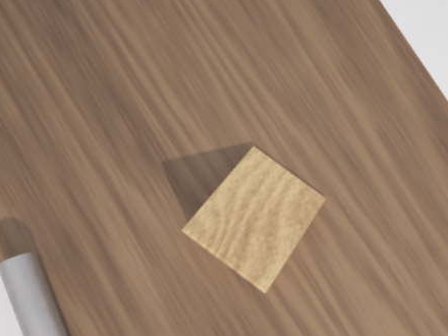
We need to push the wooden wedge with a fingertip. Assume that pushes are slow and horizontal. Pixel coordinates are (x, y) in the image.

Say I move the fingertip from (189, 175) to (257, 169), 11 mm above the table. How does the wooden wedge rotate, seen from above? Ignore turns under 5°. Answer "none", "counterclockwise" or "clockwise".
clockwise
